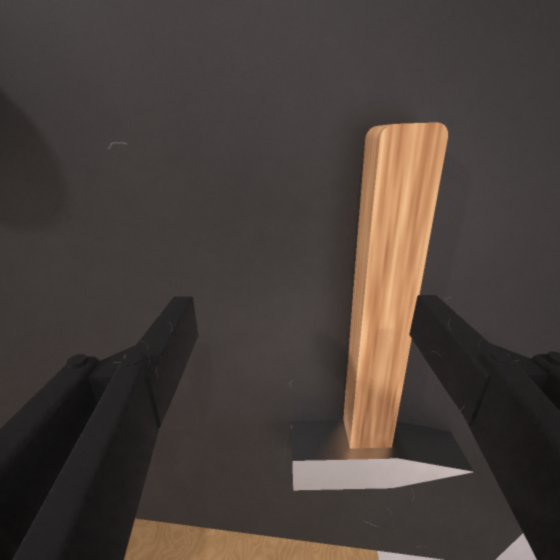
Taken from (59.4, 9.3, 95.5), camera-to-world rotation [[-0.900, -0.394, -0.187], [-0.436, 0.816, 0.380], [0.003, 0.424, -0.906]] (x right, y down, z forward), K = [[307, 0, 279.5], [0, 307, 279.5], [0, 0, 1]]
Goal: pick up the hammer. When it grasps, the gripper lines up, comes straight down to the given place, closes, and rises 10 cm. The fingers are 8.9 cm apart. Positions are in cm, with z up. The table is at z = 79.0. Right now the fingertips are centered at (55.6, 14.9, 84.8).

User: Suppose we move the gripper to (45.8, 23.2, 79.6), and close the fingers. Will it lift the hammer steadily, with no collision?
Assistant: Yes.

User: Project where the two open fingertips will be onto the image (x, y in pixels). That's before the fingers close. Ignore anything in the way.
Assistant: (303, 417) and (426, 416)

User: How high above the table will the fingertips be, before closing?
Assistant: 0.6 cm

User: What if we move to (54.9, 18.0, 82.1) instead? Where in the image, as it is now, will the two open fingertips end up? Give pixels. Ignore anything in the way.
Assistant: (201, 341) and (369, 340)

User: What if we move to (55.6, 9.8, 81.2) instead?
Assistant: (252, 188) and (448, 187)
